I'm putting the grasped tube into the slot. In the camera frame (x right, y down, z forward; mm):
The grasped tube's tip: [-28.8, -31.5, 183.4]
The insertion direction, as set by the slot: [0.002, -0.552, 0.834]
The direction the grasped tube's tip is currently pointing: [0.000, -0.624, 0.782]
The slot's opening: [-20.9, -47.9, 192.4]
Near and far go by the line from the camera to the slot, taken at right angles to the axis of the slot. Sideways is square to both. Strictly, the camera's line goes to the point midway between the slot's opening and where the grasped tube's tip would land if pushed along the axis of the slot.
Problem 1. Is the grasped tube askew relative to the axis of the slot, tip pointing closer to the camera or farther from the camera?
closer
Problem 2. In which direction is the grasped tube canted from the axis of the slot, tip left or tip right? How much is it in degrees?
left, 1.8 degrees
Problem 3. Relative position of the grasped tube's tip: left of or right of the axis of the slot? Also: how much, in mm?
left, 4 mm
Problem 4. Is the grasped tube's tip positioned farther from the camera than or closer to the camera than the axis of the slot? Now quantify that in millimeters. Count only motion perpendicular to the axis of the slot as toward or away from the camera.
farther, 11 mm
